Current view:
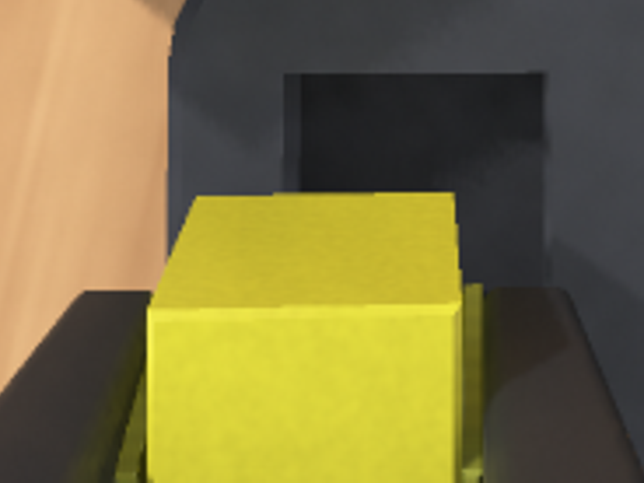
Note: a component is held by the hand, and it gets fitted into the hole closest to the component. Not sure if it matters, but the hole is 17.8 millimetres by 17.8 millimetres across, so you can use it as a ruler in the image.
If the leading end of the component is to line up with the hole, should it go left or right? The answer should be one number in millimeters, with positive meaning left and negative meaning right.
-4.3

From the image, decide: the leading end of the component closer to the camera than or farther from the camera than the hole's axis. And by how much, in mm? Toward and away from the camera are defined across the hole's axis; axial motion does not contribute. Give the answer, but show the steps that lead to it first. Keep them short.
Leading end at (325, 321), hole at (416, 208)
Gap along the axis ≈ 7.2 mm
Pushed straight in, it lands at (334, 285)
Its miss has a component of 90.8 px farther from the camera
Scale that way ≈ 15.34 px/mm
Offset = 90.8 / 15.34 = 5.9 mm
Answer: farther, 5.9 mm

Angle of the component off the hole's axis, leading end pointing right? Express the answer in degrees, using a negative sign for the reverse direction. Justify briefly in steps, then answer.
Leading end at (325, 321)
20 mm back along its center line: (305, 461)
If it were straight, that would be at (290, 450)
The difference has a component of 16.4 px right
At about 19.67 px/mm, that's 16.4 / 19.67 = 0.8 mm
Its rear end leans asin(0.8 / 20) = 2° that way, so its leading end points left
Answer: -2

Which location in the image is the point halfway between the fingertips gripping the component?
(326, 359)

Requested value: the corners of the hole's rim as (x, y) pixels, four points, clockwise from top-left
(283, 74), (550, 72), (550, 344), (281, 347)
